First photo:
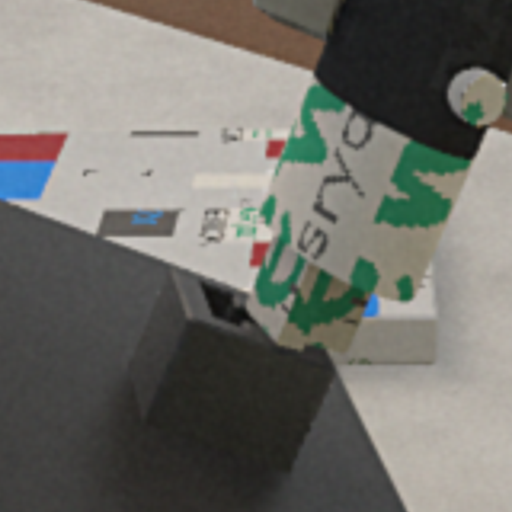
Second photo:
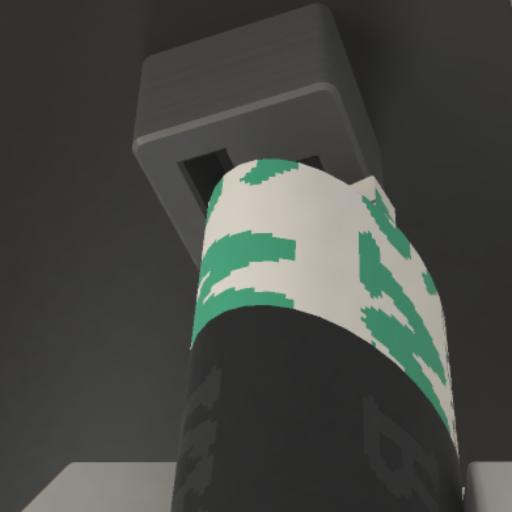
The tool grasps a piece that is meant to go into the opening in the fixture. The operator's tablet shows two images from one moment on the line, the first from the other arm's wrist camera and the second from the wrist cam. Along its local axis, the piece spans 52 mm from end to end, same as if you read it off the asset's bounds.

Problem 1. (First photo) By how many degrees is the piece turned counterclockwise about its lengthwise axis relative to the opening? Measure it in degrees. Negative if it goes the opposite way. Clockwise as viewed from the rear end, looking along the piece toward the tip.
11

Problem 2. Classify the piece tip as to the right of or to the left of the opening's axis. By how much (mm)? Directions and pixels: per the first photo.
5 mm right

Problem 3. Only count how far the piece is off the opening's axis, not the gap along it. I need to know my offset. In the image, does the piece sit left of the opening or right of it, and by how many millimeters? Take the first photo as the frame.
Right of it, 5 mm
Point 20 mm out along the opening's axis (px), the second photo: (267, 383)
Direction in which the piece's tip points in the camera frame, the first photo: [-0.36, 0.85, 0.39]
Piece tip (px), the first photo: (300, 337)
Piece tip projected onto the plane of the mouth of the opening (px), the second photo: (331, 208)

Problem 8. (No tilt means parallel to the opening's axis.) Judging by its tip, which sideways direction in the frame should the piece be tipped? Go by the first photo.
Left

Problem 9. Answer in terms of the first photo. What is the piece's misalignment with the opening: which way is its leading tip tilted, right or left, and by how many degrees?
Right, 3 degrees
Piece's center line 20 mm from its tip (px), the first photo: (378, 149)
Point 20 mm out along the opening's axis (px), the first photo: (337, 132)

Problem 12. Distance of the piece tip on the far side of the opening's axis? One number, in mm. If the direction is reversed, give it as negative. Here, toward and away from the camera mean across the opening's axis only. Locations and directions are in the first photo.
-2

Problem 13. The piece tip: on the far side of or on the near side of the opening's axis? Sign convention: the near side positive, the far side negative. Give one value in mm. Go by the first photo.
2
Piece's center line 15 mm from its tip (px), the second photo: (331, 344)
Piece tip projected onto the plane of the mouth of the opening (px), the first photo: (298, 341)
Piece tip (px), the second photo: (331, 212)
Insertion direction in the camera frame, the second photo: [-0.04, -0.72, 0.69]
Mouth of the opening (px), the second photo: (266, 195)
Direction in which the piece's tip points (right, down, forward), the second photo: [0.00, -0.71, 0.70]
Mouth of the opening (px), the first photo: (253, 316)

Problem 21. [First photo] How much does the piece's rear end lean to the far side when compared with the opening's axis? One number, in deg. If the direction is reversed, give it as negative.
1

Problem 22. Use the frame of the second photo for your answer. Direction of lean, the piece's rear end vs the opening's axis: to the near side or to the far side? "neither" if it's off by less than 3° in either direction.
neither

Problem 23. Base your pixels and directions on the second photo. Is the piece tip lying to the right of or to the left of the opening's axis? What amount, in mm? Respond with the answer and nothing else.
5 mm right

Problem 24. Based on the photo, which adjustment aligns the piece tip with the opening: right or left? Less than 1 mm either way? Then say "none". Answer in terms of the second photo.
Left
